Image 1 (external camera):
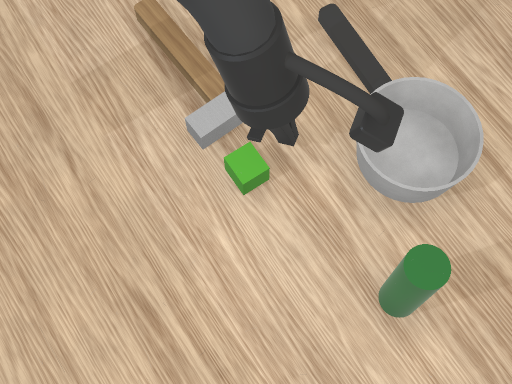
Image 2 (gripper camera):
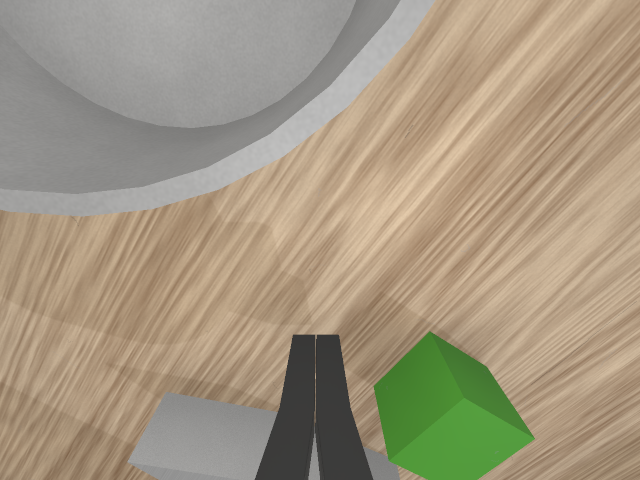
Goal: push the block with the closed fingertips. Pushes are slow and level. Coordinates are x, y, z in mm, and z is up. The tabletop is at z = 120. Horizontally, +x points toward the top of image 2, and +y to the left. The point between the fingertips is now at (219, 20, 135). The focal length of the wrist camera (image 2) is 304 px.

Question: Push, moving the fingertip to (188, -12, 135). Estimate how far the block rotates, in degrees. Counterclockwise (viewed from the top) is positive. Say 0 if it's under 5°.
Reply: 37
